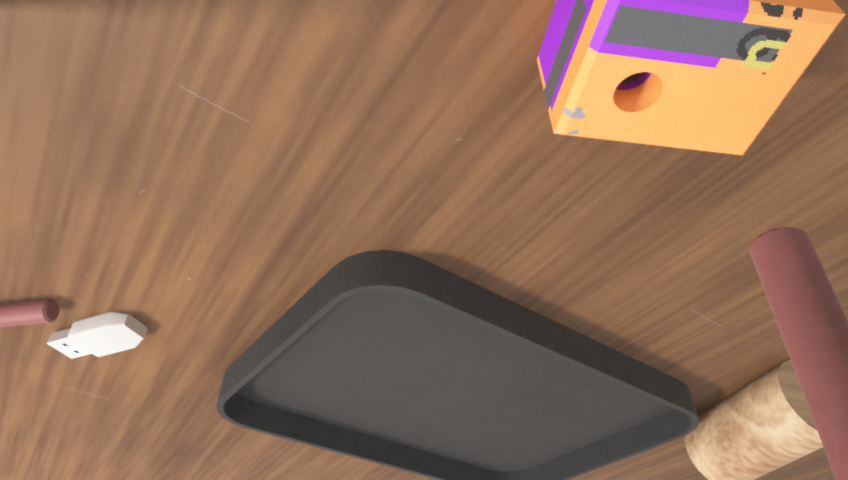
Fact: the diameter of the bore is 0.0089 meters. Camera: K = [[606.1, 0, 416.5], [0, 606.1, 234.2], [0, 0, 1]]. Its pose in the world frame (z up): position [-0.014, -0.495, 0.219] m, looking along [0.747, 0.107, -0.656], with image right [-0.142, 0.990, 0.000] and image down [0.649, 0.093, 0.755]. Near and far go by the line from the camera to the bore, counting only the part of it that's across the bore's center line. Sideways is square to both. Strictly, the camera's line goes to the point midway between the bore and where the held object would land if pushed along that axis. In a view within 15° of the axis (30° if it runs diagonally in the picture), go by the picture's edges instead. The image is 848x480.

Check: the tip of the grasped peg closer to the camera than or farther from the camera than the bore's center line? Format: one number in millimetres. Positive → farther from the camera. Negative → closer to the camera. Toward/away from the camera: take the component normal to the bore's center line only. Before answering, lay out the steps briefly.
Tip at [776, 240], bore at [638, 92]
Gap along the axis ≈ 33.6 mm
Pushed straight in, it lands at [707, 103]
Its miss has a component of 39.2 px farther from the camera
Scale that way ≈ 4.01 px/mm
Offset = 39.2 / 4.01 = 9.8 mm
So: 9.8
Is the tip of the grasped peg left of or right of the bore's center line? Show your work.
Tip at [776, 240], bore at [638, 92]
Gap along the axis ≈ 33.6 mm
Pushed straight in, it lands at [707, 103]
Its miss has a component of 58.4 px right
Scale that way ≈ 5.96 px/mm
Offset = 58.4 / 5.96 = 9.8 mm
So: right
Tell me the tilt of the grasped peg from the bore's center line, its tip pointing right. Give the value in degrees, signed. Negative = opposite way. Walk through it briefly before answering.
Tip at [776, 240]
20 mm back along its center line: [827, 362]
If it were straight, that would be at [837, 357]
The difference has a component of 10.2 px left
At about 8.84 px/mm, that's 10.2 / 8.84 = 1.2 mm
Its back end leans asin(1.2 / 20) = 3° that way, so its tip points right
So: 3
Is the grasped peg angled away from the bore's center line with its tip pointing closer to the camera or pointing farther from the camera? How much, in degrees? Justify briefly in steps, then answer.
Tip at [776, 240]
20 mm back along its center line: [827, 362]
If it were straight, that would be at [837, 357]
The difference has a component of 2.8 px farther from the camera
At about 3.34 px/mm, that's 2.8 / 3.34 = 0.8 mm
Its back end leans asin(0.8 / 20) = 2° that way, so its tip points closer to the camera
So: closer, 2°
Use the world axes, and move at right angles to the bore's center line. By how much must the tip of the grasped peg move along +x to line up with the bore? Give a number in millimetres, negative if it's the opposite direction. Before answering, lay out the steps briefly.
Move right ≈ -9.8 mm, along [-0.68, 0.73, 0.00]
Move farther from the camera ≈ -9.8 mm, along [0.73, 0.68, 0.00]
x: -9.8 × -0.68 + -9.8 × 0.73 = -0.5 mm
So: -0.5
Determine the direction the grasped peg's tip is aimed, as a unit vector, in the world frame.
[-0.07, 0.01, -1.00]
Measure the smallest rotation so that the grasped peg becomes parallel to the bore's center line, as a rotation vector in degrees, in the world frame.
[-1, -4, 0]
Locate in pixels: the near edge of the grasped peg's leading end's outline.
[772, 229]
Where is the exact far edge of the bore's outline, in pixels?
[646, 108]
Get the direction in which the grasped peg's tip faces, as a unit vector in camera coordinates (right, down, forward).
[0.02, -0.80, 0.60]
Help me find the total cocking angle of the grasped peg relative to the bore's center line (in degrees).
4°
